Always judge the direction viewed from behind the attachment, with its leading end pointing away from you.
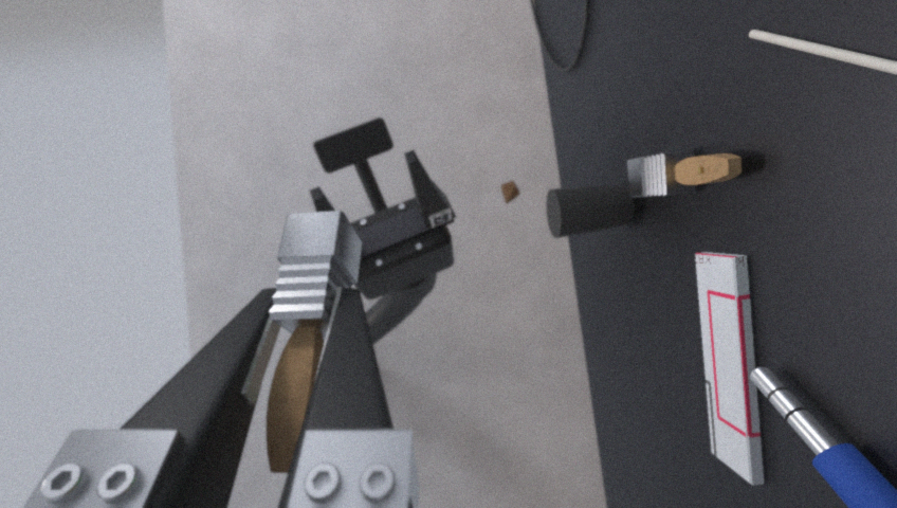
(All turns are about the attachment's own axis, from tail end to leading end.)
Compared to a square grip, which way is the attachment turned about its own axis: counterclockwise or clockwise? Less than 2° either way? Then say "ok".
counterclockwise
